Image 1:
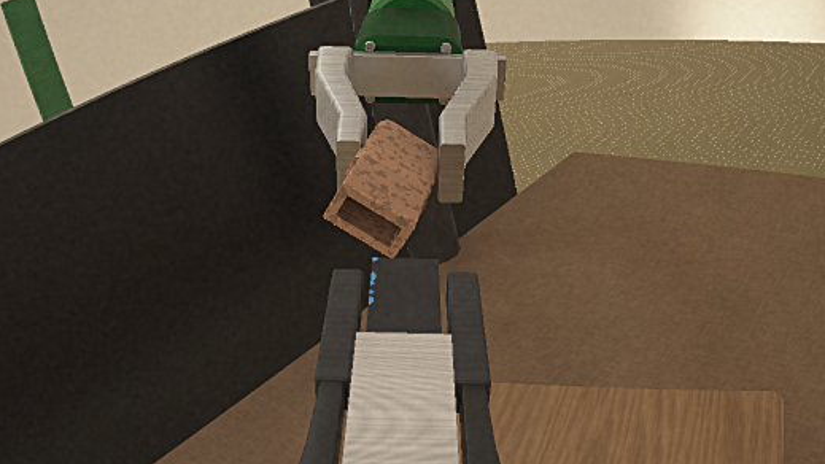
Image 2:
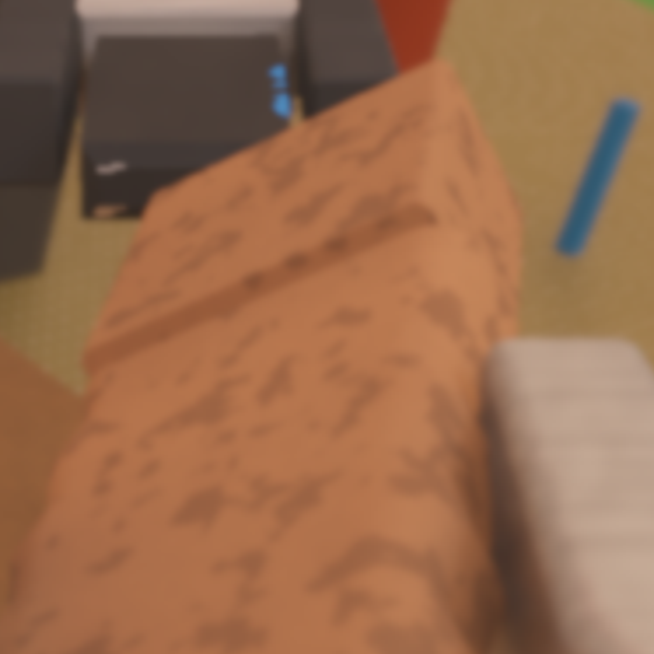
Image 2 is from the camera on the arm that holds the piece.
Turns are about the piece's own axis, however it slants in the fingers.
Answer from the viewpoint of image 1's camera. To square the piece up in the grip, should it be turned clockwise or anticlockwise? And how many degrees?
anticlockwise, 29°
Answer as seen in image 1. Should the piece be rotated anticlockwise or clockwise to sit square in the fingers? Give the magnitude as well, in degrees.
anticlockwise, 29°
